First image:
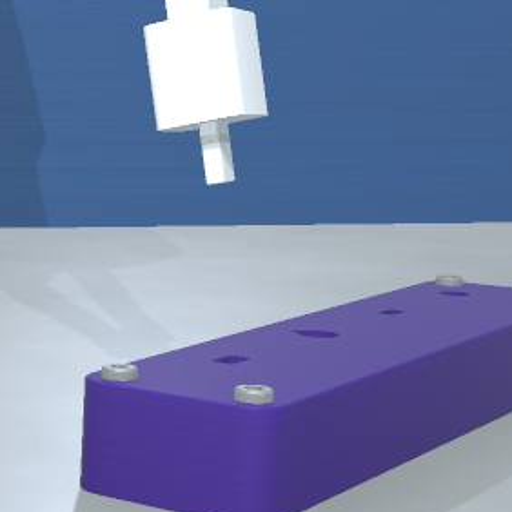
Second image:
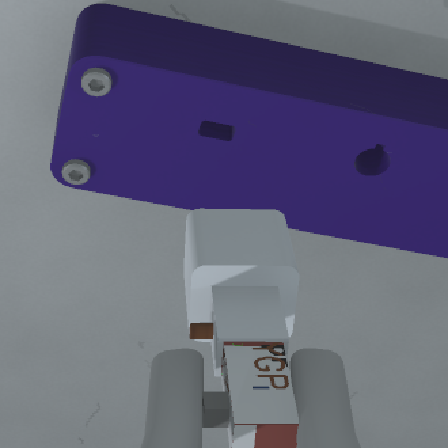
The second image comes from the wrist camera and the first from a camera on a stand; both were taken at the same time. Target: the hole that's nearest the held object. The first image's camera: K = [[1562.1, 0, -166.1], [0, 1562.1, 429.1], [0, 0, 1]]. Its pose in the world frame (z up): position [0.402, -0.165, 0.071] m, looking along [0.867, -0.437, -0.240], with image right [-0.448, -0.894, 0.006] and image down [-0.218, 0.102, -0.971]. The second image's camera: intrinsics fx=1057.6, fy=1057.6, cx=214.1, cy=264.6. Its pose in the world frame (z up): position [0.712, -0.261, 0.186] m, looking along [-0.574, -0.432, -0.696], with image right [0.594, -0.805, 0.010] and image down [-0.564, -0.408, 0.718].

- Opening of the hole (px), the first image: (231, 359)
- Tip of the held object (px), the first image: (221, 182)
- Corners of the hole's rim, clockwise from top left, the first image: (210, 361), (230, 355), (252, 358), (231, 364)
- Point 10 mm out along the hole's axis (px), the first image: (235, 301)
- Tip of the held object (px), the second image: (229, 216)
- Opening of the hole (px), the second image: (216, 130)
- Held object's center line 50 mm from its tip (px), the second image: (258, 399)
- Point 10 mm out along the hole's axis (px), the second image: (217, 163)
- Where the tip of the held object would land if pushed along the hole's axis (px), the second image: (226, 114)
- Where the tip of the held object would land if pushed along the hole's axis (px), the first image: (209, 355)

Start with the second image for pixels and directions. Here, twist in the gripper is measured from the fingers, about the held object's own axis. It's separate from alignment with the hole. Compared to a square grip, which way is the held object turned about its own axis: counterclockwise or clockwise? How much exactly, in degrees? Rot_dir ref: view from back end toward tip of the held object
Clockwise, 3.8°

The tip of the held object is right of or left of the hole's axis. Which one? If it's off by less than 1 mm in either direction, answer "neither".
Right

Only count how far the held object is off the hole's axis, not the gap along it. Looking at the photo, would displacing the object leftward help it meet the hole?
Yes

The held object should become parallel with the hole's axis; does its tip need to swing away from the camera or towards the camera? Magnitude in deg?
Towards, 12.2°

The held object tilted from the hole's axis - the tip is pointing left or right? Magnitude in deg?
Left, 3.8°

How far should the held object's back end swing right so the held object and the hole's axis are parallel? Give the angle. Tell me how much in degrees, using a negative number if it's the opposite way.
-3.8

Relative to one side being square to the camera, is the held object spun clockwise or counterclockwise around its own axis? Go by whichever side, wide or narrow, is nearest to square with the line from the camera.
Clockwise

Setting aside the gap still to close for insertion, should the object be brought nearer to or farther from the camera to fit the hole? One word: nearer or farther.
farther

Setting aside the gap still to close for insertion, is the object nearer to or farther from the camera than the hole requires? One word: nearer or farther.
nearer

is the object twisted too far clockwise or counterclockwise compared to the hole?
counterclockwise

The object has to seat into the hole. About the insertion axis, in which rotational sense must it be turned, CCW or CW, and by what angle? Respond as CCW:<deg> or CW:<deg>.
CW:11.0

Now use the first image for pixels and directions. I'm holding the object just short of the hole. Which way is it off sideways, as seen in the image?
Left.

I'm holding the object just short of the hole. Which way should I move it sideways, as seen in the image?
Right.
